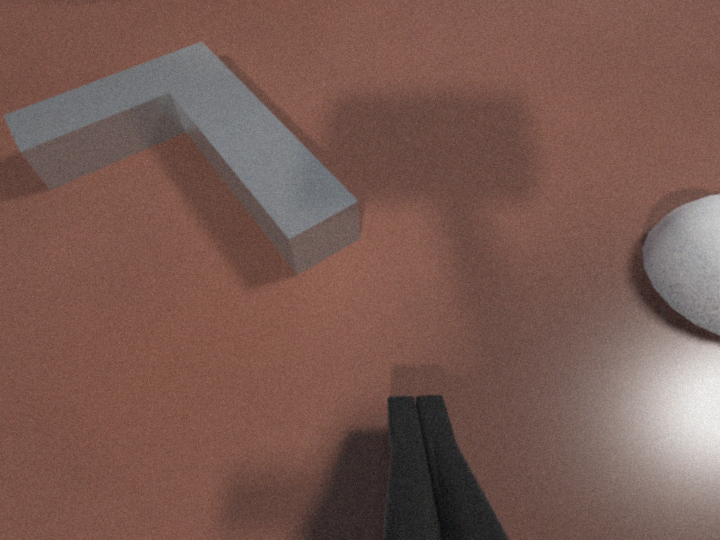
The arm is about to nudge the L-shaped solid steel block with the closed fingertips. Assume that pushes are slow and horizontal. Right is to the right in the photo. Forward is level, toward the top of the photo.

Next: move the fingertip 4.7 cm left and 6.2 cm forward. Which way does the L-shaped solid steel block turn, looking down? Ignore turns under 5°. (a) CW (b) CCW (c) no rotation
c

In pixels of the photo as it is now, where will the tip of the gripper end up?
(238, 202)
